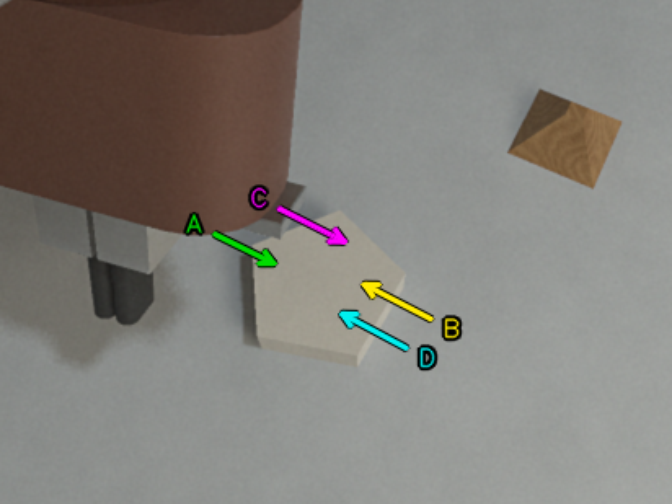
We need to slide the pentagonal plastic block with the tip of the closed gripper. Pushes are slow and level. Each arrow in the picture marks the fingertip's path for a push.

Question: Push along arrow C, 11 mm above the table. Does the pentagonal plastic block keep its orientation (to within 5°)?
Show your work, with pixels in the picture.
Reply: The push goes from (279, 208) to (344, 241).
In the picture, it goes mostly right.
The center of mass is at (323, 289).
The push's line passes above the center of mass.
Pushing right, above the center of mass, turns it clockwise.
Answer: No
